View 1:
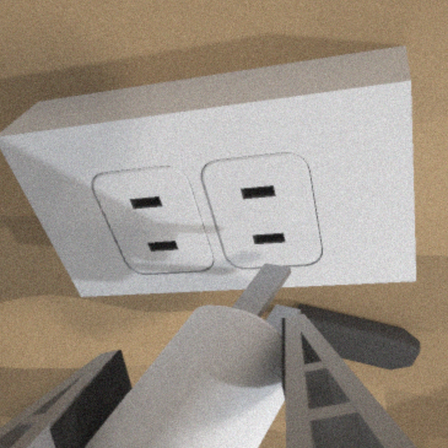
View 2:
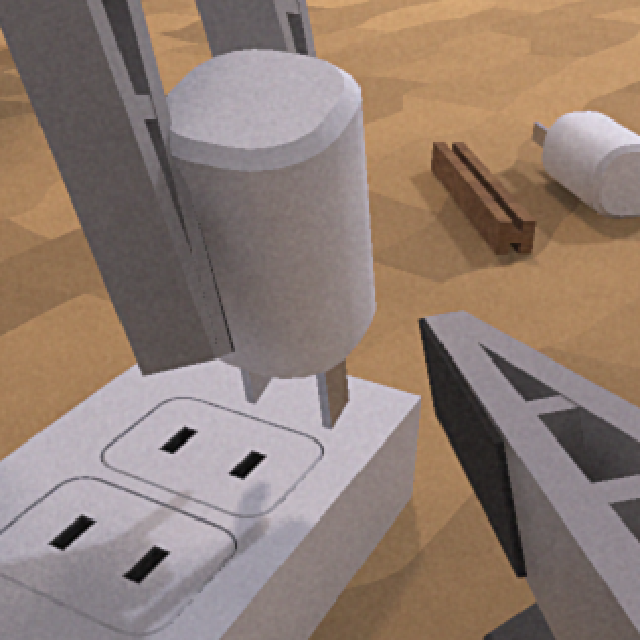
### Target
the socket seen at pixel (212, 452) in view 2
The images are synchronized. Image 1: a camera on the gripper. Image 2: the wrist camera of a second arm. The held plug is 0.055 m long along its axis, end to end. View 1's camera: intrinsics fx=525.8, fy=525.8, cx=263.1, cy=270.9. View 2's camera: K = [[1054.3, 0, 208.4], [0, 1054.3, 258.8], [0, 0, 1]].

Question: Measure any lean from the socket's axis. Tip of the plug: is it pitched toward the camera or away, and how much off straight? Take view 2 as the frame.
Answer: Away, 18°
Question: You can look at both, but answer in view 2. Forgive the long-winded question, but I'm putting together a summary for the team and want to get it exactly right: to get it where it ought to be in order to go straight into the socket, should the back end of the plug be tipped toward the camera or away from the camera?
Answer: Away
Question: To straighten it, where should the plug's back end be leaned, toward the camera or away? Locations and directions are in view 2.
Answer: It should be leaned away from the camera.
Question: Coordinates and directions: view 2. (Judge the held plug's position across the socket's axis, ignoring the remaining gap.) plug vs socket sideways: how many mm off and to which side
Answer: 12.9 mm, right
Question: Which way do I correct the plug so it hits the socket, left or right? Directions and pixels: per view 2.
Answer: left
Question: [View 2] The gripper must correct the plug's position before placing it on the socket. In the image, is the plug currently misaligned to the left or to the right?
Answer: To the right
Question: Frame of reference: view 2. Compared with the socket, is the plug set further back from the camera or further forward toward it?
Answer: Further forward
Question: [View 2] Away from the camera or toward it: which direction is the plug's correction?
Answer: Away from the camera.
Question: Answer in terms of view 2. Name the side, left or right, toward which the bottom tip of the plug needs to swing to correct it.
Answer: left
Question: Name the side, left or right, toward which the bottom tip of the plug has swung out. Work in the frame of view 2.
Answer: right
